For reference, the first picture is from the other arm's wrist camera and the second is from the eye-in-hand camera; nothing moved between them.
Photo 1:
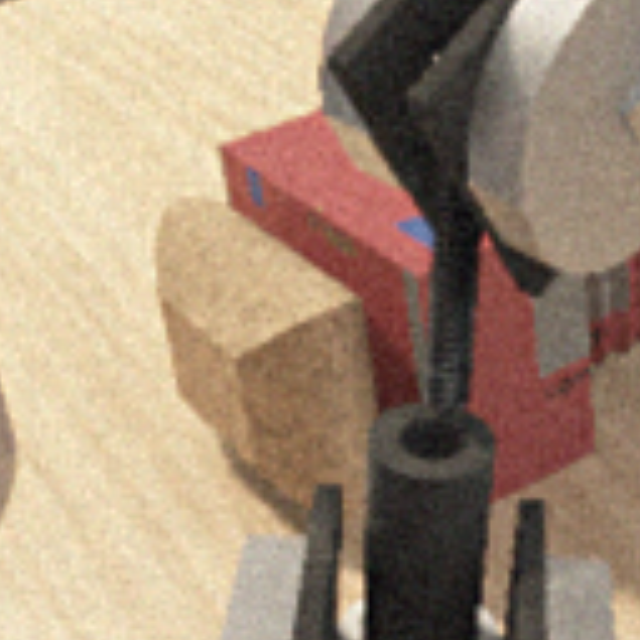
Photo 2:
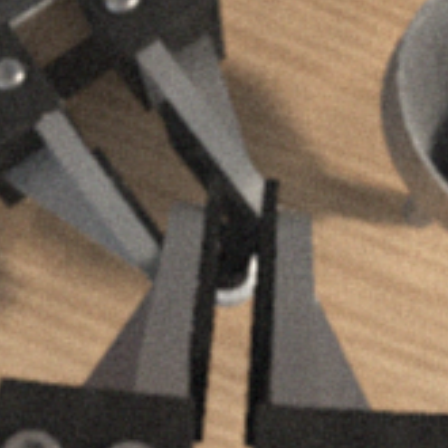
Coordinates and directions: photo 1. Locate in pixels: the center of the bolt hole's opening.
(431, 439)
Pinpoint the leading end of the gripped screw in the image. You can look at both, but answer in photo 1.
(446, 399)
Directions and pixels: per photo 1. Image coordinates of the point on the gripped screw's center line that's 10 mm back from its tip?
(456, 255)
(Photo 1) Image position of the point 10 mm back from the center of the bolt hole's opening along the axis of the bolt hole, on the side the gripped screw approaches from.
(440, 293)
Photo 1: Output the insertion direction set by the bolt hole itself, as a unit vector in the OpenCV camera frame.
[-0.06, 0.85, 0.52]
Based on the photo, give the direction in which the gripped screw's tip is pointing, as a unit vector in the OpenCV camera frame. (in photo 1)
[-0.06, 0.85, 0.52]
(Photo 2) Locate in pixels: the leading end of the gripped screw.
(237, 270)
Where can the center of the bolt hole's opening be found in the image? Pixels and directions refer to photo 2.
(226, 248)
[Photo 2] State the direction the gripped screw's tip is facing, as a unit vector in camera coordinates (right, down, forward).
[-0.05, 0.33, 0.94]
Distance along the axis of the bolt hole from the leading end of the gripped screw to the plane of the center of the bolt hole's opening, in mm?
1 mm
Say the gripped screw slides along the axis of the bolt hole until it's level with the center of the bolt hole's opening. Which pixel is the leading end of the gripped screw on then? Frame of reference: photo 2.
(236, 271)
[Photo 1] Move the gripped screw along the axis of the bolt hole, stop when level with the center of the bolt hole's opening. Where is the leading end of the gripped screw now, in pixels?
(446, 408)
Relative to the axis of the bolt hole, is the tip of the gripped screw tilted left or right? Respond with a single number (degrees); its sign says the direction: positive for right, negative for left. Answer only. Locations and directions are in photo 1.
0
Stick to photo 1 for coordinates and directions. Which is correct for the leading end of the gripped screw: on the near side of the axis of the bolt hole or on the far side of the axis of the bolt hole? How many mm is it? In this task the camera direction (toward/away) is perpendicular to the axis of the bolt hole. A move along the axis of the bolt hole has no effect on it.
3 mm to the far side
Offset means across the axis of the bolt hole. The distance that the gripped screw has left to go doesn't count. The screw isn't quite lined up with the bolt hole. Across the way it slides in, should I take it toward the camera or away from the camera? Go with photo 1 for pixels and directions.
toward
